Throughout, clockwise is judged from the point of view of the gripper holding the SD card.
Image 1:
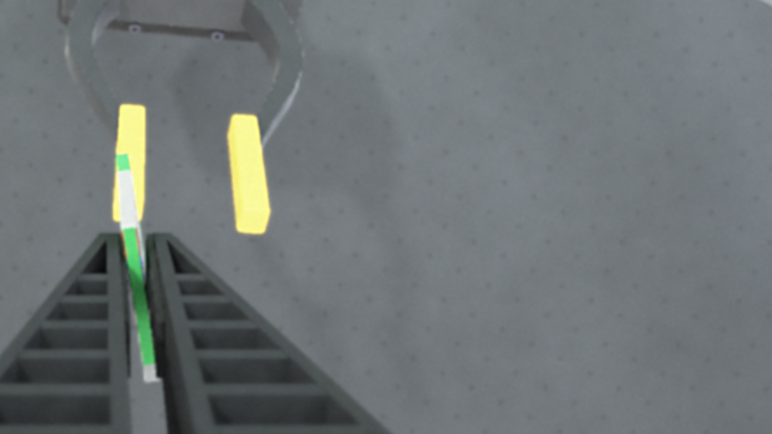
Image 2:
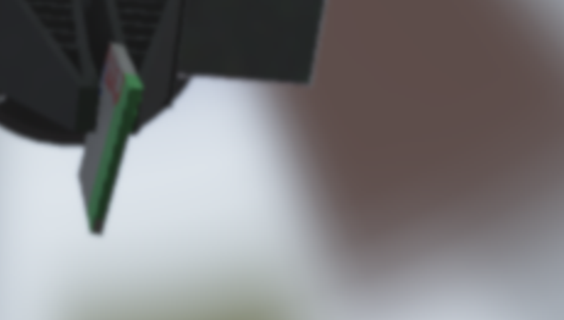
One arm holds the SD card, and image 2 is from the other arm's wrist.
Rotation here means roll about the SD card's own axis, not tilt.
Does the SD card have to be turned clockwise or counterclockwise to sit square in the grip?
clockwise
